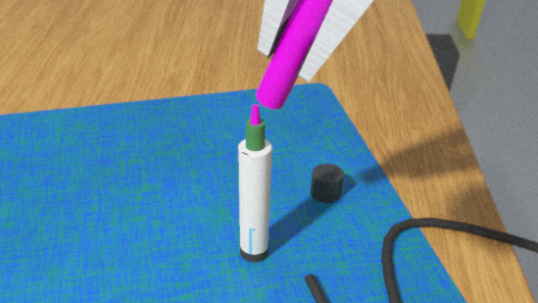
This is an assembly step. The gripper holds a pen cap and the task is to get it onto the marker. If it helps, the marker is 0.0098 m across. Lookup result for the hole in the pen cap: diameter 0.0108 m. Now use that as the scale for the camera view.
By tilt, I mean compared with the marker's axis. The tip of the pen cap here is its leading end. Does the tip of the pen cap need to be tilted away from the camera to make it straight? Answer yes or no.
no

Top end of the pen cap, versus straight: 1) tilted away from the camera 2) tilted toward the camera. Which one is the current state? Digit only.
2

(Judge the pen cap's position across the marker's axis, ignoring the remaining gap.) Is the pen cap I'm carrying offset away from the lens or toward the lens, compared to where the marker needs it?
It's offset toward the lens.

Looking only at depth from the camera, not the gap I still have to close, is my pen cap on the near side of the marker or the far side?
It's on the near side.

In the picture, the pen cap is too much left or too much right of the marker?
Too much right

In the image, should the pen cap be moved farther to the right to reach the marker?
No

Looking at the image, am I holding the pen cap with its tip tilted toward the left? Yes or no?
Yes
